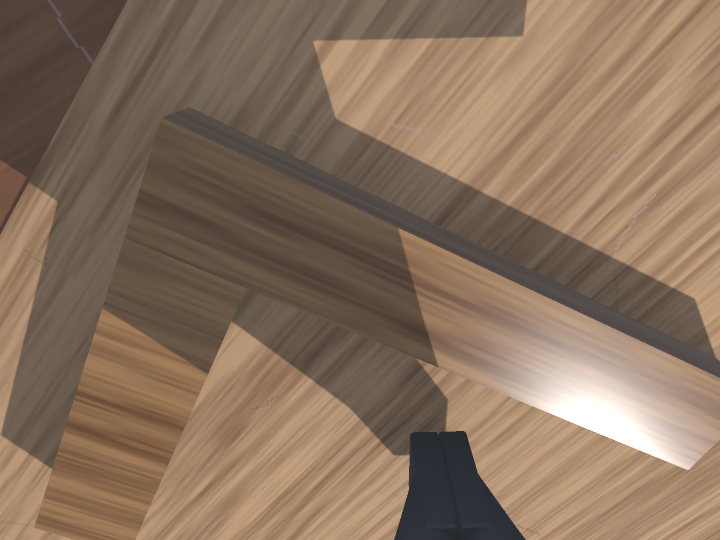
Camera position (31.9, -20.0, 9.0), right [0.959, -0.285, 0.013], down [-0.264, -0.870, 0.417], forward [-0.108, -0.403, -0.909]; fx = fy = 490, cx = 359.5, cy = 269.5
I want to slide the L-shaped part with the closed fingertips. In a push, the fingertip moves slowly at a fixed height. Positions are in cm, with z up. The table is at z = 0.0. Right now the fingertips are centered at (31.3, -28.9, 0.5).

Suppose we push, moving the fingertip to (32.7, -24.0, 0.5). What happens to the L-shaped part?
It slides, and turns counterclockwise by about 25° (seen from above).
